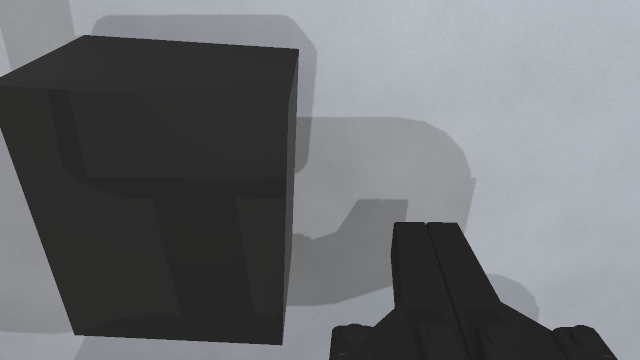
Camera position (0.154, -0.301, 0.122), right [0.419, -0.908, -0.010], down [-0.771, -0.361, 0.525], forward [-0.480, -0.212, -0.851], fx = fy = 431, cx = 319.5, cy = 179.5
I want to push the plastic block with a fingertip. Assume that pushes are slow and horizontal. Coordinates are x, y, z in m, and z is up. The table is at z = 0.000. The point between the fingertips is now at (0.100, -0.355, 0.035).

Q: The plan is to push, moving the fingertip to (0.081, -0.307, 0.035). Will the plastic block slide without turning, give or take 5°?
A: Yes

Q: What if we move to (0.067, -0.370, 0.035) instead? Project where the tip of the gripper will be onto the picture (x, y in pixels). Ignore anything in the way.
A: (408, 334)

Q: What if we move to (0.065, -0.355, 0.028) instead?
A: (359, 304)

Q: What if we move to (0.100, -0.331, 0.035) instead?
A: (339, 208)

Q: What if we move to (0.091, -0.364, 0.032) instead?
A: (433, 267)

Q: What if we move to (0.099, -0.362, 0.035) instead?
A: (444, 251)

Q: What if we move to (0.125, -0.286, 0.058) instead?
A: (154, 70)
